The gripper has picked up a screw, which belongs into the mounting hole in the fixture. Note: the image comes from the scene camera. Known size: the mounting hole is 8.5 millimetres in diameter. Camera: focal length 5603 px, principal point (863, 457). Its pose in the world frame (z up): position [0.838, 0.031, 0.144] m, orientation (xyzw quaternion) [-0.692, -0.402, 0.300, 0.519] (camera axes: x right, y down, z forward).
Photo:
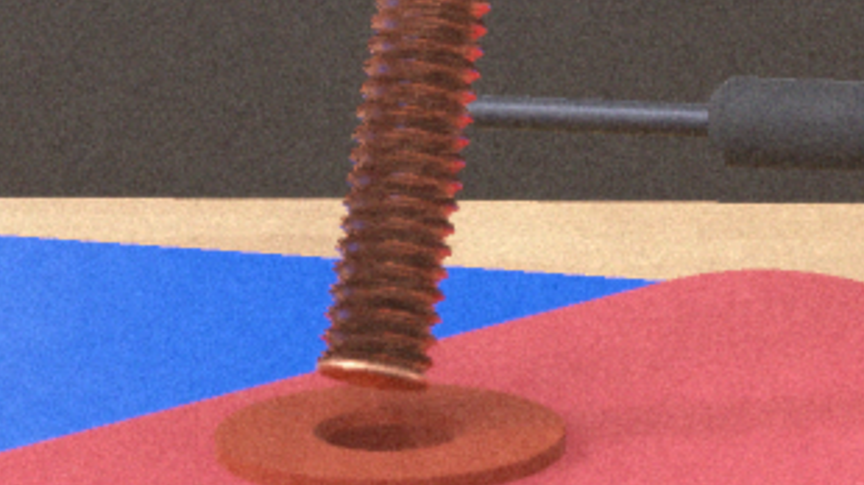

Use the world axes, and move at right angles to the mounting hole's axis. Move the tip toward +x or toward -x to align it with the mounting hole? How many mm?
+x, 3.7 mm
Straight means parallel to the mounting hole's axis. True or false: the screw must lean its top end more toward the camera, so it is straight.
True
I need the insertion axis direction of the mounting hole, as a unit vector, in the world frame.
[0.00, 0.00, -1.00]
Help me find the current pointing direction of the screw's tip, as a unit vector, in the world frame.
[0.28, -0.32, -0.90]
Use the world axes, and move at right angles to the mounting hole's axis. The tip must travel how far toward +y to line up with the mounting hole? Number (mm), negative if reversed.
-0.5
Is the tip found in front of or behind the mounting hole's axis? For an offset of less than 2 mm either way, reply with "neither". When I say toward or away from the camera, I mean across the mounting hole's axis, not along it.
Behind
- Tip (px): (372, 381)
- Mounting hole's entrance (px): (390, 429)
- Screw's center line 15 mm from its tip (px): (407, 161)
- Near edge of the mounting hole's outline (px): (390, 447)
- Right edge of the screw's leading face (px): (429, 390)
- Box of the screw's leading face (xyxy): [315, 369, 429, 393]
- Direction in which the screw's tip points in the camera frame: [-0.14, 0.98, -0.14]
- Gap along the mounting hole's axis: 2.4 mm
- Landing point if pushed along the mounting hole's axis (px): (373, 415)
